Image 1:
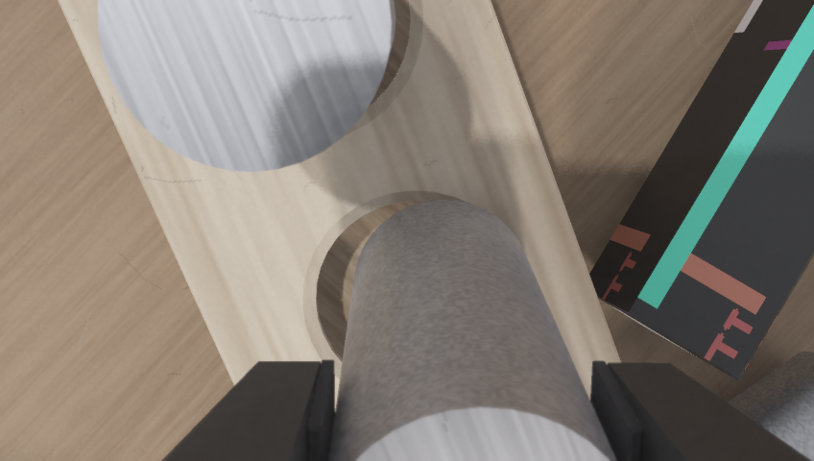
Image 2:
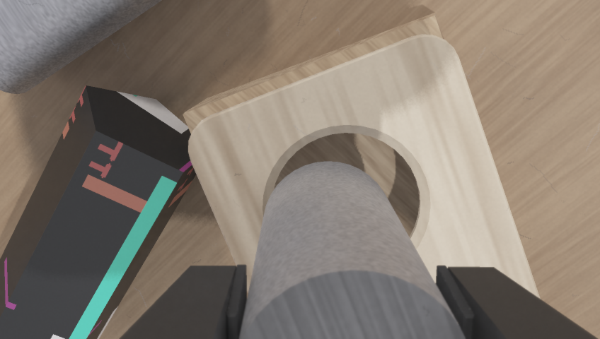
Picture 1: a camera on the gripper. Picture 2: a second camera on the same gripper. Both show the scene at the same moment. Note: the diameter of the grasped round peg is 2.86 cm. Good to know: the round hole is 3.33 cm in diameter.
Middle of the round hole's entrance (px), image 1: (416, 302)
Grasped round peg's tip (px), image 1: (442, 285)
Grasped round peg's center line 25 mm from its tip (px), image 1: (450, 345)
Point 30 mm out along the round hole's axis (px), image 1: (419, 369)
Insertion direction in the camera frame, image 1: [0.00, -0.22, 0.98]
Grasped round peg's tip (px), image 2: (327, 224)
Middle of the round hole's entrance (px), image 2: (346, 207)
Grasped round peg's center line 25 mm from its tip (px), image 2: (333, 259)
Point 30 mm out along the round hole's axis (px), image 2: (358, 254)
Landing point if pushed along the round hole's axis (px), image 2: (327, 222)
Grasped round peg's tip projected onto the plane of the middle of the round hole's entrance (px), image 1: (441, 282)
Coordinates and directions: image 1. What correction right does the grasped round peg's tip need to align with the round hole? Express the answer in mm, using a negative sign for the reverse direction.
-4.5
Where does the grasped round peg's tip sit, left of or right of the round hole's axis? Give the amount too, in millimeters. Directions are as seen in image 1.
4.5 mm right
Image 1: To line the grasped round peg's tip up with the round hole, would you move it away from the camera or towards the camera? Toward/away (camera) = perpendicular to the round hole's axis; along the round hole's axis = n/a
Away
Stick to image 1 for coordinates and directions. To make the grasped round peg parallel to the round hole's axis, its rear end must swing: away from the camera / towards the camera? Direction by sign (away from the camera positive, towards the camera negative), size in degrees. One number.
-3
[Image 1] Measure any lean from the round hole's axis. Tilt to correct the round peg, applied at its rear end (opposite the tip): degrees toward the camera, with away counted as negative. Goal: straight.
3°
